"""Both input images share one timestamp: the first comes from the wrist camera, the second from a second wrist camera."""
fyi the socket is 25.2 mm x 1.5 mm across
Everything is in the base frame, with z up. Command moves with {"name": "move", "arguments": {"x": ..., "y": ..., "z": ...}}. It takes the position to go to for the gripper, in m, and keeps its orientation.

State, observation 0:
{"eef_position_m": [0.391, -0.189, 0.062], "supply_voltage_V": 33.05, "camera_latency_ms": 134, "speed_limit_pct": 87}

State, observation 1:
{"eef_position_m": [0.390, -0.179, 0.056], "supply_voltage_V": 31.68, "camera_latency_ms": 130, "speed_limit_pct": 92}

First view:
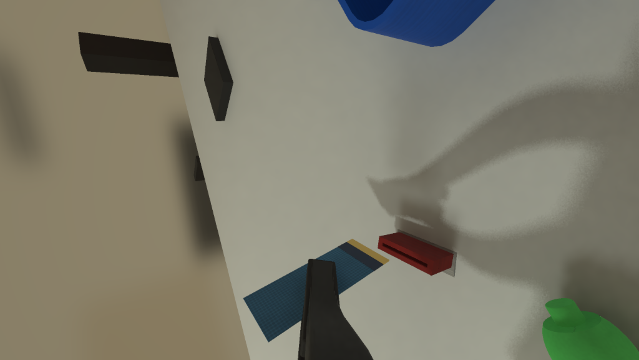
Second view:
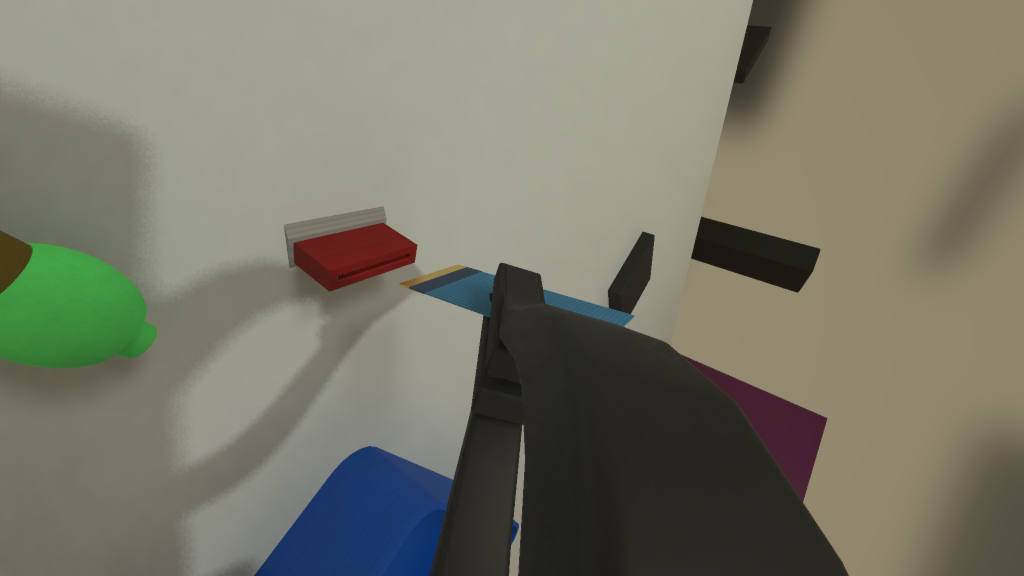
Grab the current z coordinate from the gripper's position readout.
0.056 m

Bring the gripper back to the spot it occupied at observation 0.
{"name": "move", "arguments": {"x": 0.391, "y": -0.189, "z": 0.062}}
